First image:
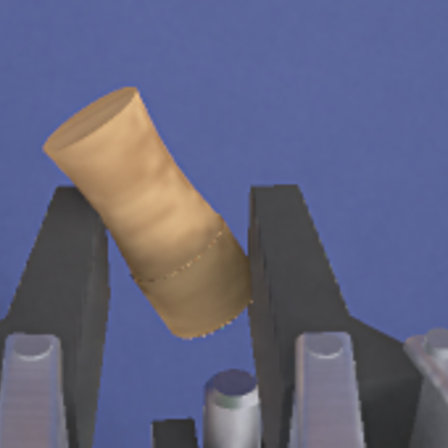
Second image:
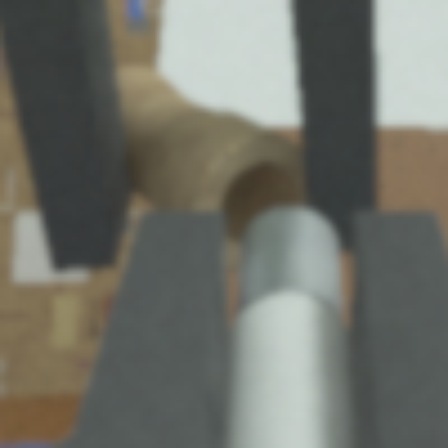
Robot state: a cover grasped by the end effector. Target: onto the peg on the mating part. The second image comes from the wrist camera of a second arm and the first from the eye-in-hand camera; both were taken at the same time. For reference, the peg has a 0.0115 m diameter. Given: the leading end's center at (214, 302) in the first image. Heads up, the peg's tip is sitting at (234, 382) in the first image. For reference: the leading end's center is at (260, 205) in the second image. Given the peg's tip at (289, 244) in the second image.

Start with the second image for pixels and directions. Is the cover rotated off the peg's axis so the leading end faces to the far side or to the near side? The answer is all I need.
Near side
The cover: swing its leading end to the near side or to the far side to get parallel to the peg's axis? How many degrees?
6 degrees to the far side
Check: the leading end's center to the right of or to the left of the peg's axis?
Left
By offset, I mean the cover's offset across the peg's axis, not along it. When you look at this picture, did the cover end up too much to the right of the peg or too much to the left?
left
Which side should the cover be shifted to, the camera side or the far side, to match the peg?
The camera side, 3.2 mm.
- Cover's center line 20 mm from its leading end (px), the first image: (155, 216)
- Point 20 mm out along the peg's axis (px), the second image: (289, 173)
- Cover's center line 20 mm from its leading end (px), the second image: (190, 162)
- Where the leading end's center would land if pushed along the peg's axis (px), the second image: (257, 267)
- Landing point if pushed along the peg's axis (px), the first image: (213, 373)
